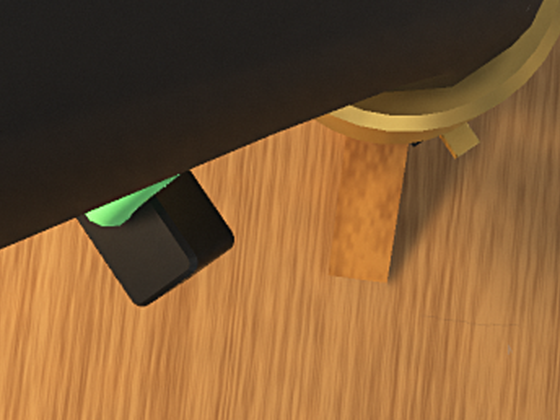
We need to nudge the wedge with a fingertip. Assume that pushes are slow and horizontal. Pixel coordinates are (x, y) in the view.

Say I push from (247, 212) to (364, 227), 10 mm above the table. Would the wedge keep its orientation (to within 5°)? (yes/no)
no

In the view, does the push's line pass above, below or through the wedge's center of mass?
Below it

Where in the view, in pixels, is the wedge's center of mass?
(373, 162)
